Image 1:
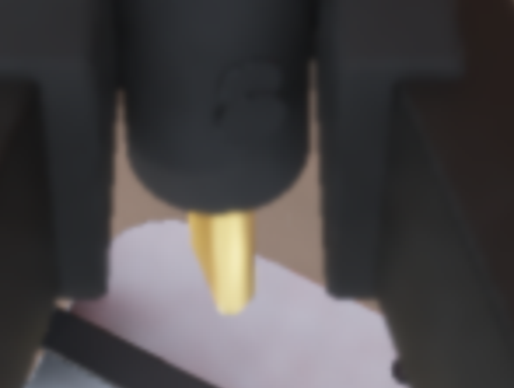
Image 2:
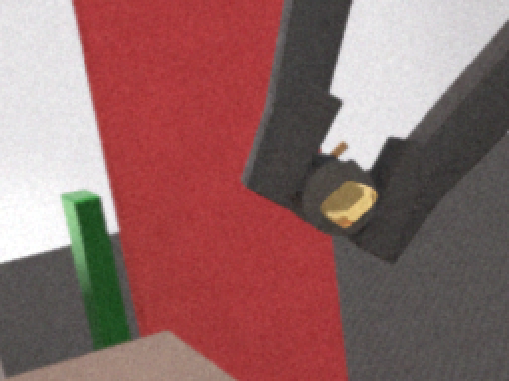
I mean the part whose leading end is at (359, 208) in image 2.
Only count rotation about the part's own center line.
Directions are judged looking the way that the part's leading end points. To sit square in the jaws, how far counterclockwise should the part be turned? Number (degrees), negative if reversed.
-20
